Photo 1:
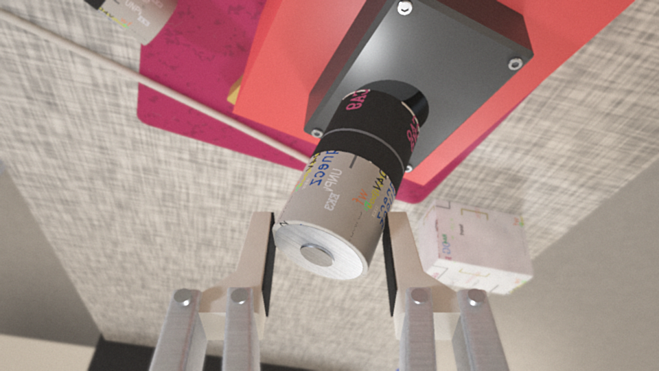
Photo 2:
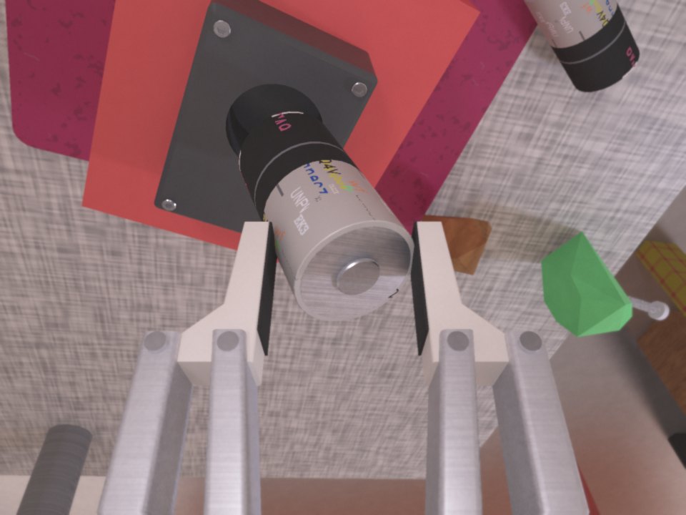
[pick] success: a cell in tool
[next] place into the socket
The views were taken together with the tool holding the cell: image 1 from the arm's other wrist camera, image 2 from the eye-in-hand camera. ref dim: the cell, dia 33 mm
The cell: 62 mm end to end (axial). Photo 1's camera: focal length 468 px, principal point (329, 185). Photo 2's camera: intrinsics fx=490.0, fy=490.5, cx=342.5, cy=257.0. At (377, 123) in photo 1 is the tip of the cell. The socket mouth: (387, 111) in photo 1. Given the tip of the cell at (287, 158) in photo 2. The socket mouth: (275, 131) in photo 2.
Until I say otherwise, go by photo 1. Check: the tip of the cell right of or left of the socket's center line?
left

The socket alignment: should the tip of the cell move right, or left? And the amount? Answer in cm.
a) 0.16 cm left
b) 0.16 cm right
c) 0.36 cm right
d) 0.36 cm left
c

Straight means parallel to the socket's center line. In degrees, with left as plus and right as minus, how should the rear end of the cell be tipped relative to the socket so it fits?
-17°

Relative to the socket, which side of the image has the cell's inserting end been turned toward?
Right

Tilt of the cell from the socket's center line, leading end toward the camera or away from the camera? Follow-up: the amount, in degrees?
away, 1 degree

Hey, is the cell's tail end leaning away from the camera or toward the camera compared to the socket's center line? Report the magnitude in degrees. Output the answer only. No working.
toward, 1 degree

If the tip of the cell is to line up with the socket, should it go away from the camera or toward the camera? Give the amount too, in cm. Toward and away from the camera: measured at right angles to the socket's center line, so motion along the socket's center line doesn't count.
away, 0.46 cm
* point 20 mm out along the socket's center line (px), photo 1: (386, 148)
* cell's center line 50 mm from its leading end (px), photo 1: (330, 225)
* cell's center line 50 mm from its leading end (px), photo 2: (341, 248)
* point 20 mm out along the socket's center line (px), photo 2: (274, 161)
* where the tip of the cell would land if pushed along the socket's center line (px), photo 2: (287, 142)
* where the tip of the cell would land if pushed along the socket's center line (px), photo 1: (378, 103)
